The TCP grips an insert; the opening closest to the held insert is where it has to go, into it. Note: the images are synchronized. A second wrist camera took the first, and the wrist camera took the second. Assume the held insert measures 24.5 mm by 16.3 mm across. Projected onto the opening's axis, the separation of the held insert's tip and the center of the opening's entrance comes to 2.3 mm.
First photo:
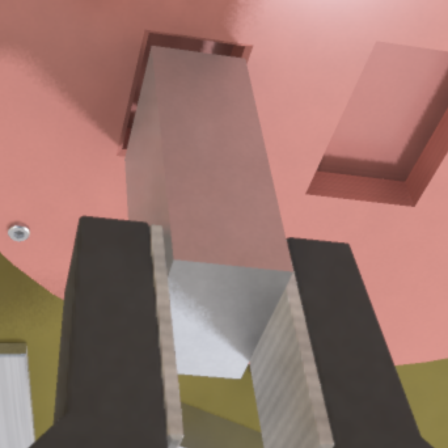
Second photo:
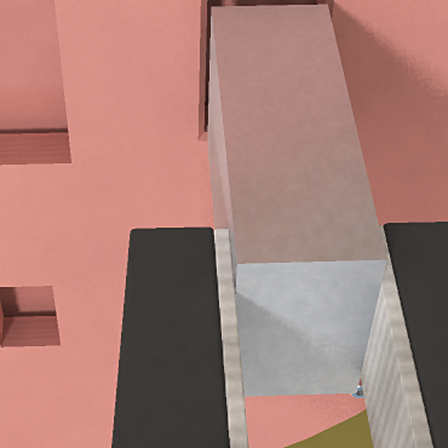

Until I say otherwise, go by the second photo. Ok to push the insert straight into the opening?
Yes. It's lined up and straight, so slide it straight in.

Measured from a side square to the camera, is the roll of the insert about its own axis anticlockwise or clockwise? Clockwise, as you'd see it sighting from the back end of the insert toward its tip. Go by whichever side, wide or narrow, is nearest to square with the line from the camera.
Clockwise
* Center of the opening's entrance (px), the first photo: [180, 103]
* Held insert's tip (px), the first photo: [181, 111]
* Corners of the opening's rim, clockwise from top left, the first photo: [149, 35], [246, 49], [208, 162], [122, 152]
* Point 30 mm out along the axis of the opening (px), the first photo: [196, 218]
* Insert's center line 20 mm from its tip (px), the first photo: [191, 186]
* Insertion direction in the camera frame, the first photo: [-0.03, -0.77, 0.64]
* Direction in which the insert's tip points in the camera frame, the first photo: [-0.03, -0.77, 0.64]
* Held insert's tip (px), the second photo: [263, 78]
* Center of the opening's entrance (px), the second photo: [262, 68]
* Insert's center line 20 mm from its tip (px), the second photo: [277, 167]
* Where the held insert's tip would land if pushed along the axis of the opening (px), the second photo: [262, 68]
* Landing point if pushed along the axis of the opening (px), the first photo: [180, 103]
